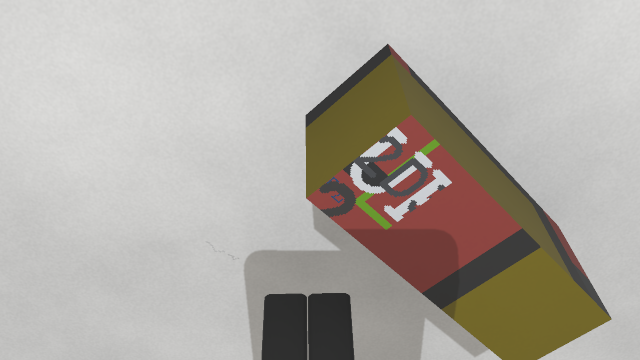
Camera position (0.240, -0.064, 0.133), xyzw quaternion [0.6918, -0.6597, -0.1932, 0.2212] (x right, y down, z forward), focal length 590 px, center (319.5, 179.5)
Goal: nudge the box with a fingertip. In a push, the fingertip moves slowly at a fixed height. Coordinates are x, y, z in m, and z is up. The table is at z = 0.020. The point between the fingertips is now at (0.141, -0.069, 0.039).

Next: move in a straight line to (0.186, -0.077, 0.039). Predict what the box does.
It slides, and turns clockwise by about 30° (seen from above).

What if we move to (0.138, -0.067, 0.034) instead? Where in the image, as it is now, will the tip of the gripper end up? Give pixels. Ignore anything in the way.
(298, 303)

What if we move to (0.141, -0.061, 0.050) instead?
(268, 347)

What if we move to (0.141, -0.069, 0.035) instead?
(307, 295)
